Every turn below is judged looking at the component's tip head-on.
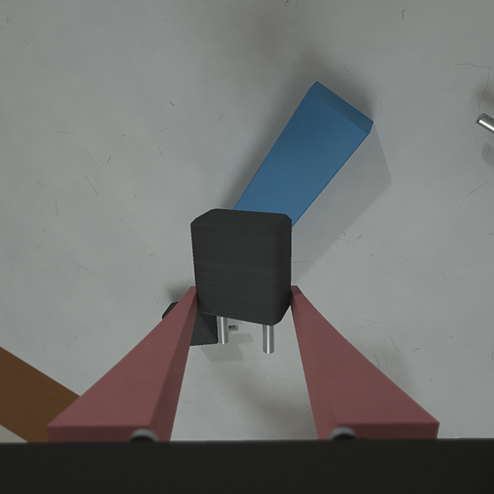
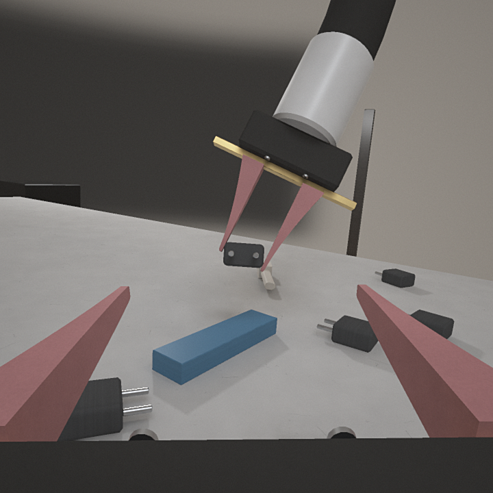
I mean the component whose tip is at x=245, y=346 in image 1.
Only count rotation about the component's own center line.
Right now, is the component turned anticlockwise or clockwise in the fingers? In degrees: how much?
22° anticlockwise
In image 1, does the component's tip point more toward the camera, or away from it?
away
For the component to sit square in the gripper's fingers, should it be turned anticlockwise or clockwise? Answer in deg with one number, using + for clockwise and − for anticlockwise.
22
